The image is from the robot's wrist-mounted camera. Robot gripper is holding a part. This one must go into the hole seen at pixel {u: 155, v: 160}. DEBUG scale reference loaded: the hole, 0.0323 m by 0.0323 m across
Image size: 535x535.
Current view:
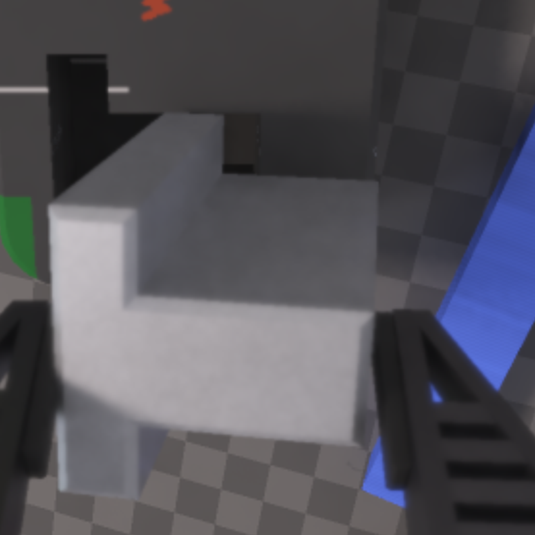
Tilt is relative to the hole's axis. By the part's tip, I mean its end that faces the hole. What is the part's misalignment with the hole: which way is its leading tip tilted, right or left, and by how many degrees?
Right, 9 degrees
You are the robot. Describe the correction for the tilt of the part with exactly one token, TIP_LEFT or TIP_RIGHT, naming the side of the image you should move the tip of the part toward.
TIP_LEFT
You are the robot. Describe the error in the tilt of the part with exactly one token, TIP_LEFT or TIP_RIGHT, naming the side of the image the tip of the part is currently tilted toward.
TIP_RIGHT
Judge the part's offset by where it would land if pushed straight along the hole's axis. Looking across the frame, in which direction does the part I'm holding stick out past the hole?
To the right.
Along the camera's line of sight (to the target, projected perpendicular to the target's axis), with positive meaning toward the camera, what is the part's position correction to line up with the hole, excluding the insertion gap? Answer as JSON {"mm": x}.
{"mm": 8}
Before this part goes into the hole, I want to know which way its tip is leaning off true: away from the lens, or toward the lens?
Away from the lens
